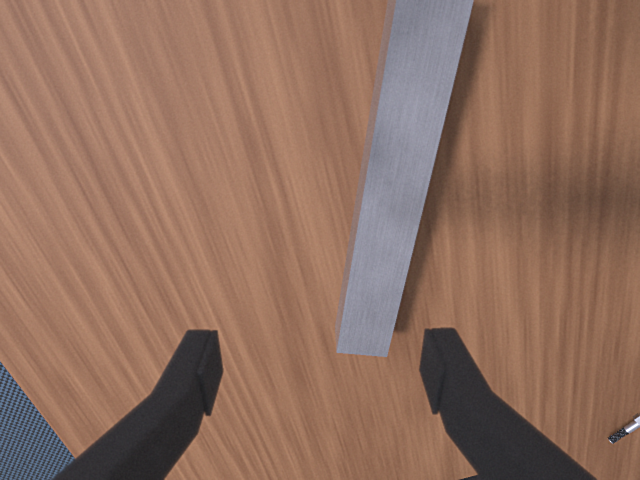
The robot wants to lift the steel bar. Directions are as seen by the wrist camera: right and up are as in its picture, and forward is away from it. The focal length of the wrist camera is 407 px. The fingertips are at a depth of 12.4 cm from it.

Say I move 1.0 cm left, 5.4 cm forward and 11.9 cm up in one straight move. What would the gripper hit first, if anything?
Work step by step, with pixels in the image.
Path of the gripper's tip: (321, 349) to (298, 42)
Height above the table: 14.0 cm to 3.9 cm
Nothing is in the way.
Answer: Nothing

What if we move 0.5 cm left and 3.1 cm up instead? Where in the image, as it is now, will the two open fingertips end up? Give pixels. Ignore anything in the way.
(203, 249) and (403, 248)

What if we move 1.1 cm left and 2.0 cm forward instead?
(203, 335) and (376, 333)

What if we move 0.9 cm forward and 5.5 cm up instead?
(228, 174) and (415, 172)

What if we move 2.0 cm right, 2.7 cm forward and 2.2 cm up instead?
(293, 271) and (457, 270)

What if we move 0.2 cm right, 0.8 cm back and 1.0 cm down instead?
(222, 392) and (435, 390)

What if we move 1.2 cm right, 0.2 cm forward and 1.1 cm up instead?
(260, 313) and (458, 312)

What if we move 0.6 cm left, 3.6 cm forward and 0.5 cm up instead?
(228, 312) and (383, 311)

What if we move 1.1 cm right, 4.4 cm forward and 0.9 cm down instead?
(273, 344) and (421, 343)
